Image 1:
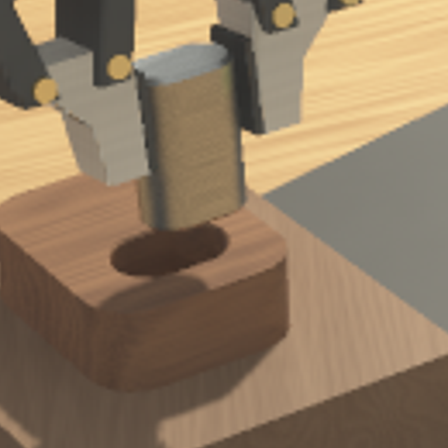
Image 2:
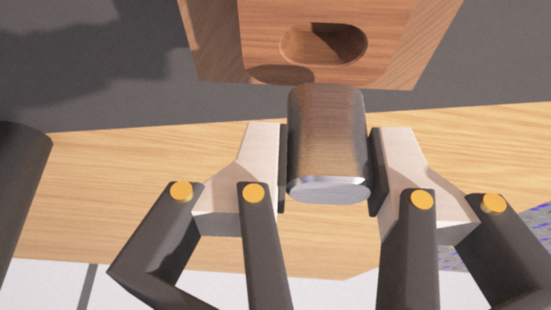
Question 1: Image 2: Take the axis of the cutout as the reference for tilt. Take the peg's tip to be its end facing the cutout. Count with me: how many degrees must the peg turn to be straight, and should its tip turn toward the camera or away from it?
5 degrees, toward the camera.
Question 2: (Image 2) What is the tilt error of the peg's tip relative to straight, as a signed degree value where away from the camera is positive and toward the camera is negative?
+5°
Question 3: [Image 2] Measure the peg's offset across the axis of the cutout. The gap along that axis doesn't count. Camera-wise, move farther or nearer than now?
Nearer
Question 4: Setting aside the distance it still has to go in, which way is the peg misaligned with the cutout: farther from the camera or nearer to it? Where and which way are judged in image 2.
Farther
